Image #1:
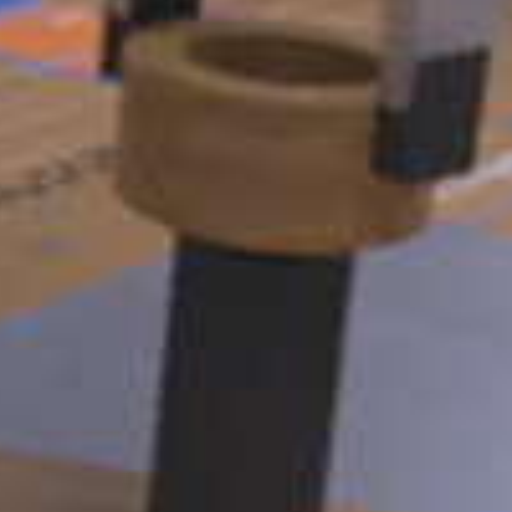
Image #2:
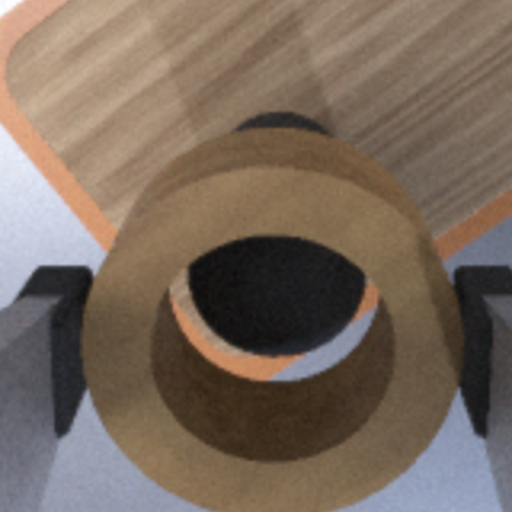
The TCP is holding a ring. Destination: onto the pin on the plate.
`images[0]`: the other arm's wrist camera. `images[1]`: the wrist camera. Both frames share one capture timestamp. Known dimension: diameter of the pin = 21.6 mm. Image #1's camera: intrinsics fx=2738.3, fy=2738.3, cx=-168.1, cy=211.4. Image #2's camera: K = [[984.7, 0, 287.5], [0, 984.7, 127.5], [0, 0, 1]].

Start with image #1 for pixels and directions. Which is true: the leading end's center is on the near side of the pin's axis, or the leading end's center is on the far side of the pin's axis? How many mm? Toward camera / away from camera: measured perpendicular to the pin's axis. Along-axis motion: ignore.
0.4 mm to the near side
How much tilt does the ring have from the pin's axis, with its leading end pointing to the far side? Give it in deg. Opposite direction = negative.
0
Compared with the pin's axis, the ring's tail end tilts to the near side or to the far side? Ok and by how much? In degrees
0°
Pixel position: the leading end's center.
(270, 200)
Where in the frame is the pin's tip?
(266, 232)
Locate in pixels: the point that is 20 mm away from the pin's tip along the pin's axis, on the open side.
(285, 69)
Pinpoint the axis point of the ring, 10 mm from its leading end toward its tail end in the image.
(279, 119)
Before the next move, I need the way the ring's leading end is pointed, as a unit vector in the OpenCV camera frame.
[-0.06, 0.95, 0.31]
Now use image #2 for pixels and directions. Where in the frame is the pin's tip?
(277, 274)
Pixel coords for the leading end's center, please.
(274, 285)
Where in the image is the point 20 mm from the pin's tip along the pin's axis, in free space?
(275, 348)
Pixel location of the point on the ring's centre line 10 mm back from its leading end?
(273, 321)
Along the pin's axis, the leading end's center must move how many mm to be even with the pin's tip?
4.0 mm
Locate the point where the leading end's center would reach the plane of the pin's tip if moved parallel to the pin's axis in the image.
(275, 272)
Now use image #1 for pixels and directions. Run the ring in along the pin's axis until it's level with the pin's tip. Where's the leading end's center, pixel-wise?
(266, 233)
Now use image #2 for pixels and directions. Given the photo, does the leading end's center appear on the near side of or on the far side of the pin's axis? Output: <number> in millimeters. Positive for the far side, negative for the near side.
-0.3
